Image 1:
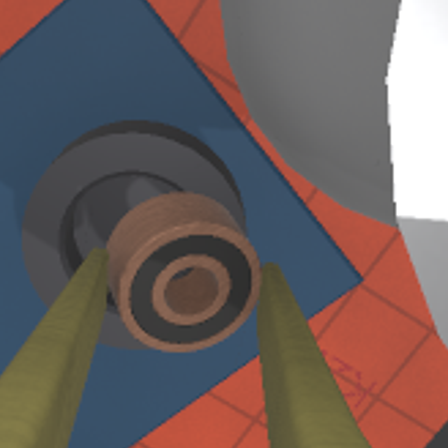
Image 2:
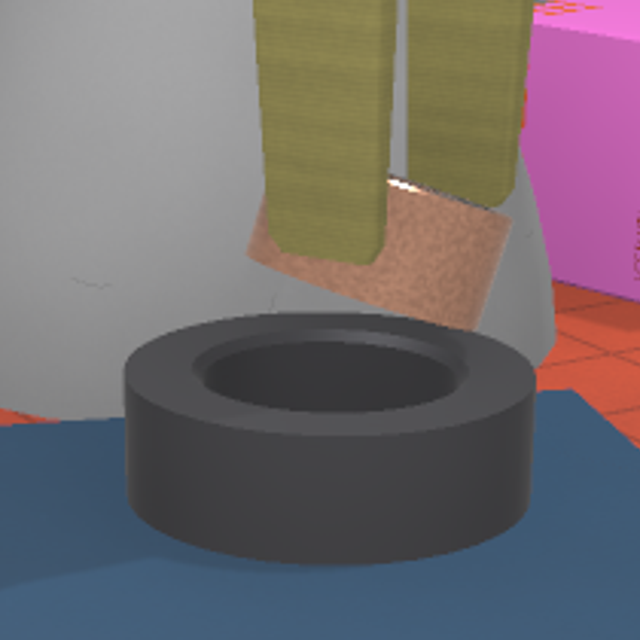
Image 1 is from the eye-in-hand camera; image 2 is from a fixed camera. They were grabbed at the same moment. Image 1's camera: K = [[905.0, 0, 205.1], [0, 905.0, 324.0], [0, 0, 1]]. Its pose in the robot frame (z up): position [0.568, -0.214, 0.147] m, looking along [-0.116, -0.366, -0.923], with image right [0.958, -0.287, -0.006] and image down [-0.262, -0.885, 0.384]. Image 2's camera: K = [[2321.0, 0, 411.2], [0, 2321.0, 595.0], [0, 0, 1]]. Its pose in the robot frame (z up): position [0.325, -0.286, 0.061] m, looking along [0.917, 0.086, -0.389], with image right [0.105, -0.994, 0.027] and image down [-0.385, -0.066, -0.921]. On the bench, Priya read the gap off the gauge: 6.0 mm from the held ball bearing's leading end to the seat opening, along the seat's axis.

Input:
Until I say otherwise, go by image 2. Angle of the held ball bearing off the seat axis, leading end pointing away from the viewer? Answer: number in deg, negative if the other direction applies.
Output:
-11
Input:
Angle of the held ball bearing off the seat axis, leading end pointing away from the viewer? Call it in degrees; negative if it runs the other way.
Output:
-11
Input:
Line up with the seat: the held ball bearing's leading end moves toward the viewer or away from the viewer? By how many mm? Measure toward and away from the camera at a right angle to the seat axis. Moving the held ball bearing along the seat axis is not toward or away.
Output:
Toward, 6.6 mm
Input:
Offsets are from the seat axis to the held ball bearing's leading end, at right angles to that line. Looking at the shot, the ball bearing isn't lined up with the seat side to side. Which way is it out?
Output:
Right
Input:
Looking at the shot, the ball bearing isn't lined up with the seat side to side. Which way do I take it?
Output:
Left
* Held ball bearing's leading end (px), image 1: (173, 256)
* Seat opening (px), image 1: (134, 246)
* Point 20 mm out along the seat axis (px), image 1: (124, 285)
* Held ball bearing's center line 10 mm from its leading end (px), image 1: (189, 286)
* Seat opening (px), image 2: (330, 368)
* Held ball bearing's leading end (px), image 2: (361, 291)
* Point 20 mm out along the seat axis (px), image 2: (333, 166)
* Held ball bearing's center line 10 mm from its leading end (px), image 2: (392, 194)
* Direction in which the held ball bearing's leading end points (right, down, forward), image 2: [-0.31, 0.93, 0.19]
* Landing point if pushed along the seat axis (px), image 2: (360, 349)
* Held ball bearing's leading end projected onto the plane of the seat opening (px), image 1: (175, 246)
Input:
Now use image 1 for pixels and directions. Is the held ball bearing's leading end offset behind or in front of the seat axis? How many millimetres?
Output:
In front, 1.5 mm
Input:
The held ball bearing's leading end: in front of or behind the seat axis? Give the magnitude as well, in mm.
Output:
In front, 1.5 mm
